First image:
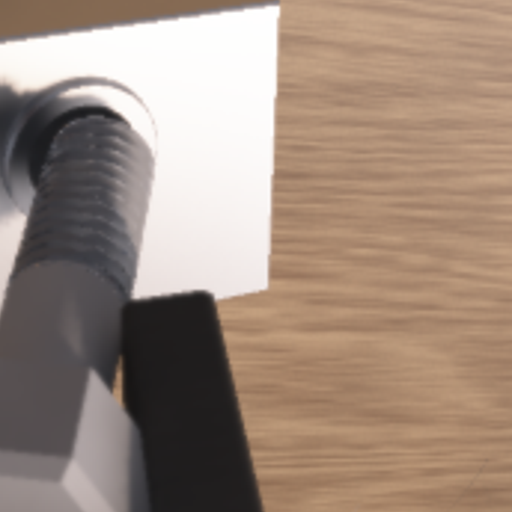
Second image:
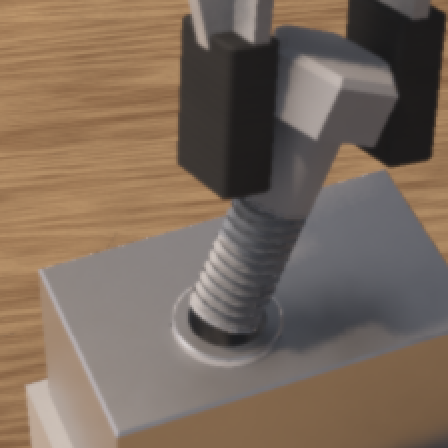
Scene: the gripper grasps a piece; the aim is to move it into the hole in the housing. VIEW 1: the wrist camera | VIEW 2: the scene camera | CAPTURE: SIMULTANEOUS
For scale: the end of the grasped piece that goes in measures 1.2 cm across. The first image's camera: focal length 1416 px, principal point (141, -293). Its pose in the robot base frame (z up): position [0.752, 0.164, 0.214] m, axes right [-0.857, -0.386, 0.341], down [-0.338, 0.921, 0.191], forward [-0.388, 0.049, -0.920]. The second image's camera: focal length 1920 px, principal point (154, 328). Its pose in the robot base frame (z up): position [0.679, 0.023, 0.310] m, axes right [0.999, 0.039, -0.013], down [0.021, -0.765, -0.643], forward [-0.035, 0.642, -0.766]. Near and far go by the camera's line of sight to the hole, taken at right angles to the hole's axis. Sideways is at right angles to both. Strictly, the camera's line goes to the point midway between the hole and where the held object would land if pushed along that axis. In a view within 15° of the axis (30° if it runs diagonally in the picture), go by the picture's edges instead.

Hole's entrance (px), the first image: (83, 158)

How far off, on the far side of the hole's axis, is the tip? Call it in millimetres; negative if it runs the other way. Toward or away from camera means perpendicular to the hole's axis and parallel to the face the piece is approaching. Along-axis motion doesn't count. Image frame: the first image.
-0.4
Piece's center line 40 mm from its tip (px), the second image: (323, 89)
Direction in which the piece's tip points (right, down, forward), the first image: [0.14, -0.37, 0.92]
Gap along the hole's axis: 2.8 mm
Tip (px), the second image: (223, 313)
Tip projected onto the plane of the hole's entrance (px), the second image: (223, 324)
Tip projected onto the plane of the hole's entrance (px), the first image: (94, 146)
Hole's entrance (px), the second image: (227, 317)
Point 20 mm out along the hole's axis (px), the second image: (229, 231)
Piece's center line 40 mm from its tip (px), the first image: (22, 484)
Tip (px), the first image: (102, 158)
